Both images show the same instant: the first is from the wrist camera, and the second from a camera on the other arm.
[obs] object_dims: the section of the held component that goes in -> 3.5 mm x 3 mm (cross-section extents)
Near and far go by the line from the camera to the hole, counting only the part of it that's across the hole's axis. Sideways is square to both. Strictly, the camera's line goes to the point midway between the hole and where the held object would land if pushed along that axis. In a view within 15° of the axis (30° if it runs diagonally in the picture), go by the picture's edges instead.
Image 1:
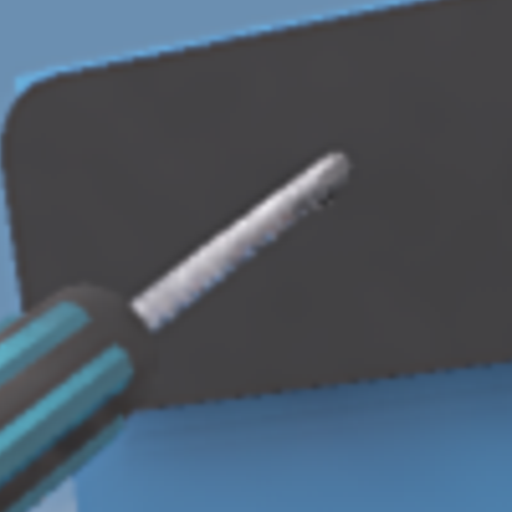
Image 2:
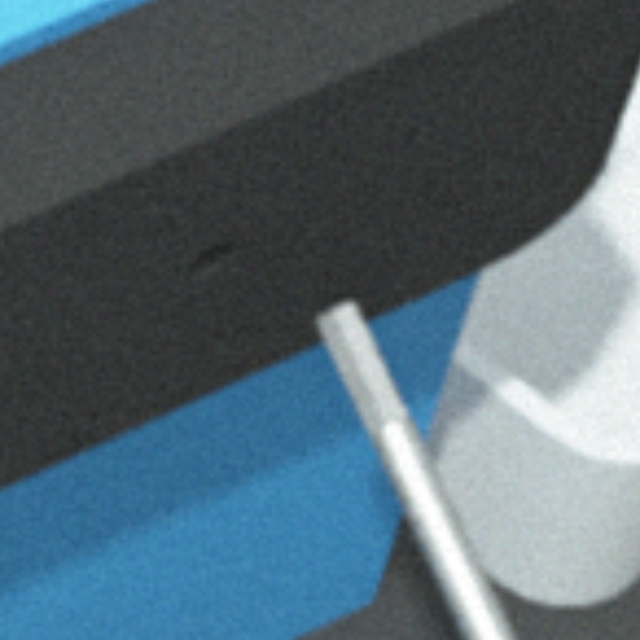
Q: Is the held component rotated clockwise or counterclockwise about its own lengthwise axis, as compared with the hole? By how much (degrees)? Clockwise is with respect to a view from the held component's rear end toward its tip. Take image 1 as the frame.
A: Hard to tell from this view: somewhere between 33° clockwise and 1° counterclockwise. I'd look again from closer, or from another side.

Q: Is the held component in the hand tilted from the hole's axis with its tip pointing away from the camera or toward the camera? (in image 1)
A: away

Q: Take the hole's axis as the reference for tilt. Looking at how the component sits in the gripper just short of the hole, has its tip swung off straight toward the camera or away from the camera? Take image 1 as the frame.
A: Its tip has swung 4° away from the camera.

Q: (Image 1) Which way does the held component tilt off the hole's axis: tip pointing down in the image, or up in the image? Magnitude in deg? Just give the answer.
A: up, 16°

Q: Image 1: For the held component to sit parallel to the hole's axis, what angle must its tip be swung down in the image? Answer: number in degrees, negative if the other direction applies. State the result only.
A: 16

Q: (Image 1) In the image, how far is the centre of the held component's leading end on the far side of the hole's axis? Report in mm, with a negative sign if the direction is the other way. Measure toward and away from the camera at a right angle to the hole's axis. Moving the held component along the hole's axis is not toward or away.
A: -5.4

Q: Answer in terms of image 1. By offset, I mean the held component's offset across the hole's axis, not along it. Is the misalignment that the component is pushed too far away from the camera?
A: No

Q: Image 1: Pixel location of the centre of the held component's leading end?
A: [339, 167]

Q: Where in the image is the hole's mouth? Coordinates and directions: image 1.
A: [320, 189]

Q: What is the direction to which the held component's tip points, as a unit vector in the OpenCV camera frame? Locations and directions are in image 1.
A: [0.34, -0.48, 0.81]

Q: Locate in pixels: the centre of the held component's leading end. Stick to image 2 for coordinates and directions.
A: [334, 309]

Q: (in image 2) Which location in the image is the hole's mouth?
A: [210, 262]

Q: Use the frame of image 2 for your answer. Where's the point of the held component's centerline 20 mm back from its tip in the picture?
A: [446, 546]

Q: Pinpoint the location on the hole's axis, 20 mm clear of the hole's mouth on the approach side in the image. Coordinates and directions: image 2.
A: [340, 468]

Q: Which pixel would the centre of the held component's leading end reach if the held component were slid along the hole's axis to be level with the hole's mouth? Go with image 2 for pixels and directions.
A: [280, 223]

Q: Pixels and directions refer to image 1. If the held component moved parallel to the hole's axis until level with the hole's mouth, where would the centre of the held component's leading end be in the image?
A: [364, 171]
